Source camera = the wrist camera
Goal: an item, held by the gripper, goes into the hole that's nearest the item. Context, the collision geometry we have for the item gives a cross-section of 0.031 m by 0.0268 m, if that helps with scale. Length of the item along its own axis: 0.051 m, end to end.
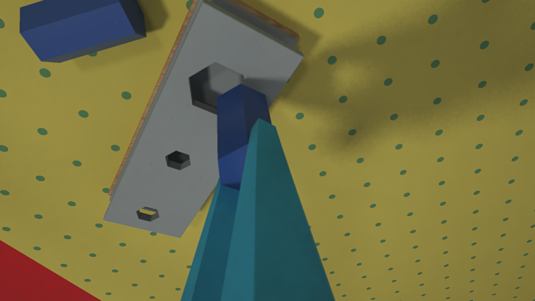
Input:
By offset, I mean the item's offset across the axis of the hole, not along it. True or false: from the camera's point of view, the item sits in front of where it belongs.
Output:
False
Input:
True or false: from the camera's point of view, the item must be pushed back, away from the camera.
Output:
False
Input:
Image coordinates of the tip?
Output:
[241, 107]
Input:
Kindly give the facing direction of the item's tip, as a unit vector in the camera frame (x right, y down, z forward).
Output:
[-0.12, -0.65, 0.75]
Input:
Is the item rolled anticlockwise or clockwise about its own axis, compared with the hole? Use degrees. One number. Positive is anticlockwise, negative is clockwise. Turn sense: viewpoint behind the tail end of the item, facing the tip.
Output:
+1
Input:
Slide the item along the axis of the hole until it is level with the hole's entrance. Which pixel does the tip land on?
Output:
[241, 101]
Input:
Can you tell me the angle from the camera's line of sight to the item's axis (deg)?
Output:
33
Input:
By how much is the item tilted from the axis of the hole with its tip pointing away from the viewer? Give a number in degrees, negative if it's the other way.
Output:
0
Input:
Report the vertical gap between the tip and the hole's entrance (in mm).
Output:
7.1
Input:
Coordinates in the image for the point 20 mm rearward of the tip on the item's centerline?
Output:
[244, 129]
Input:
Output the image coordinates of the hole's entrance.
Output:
[217, 90]
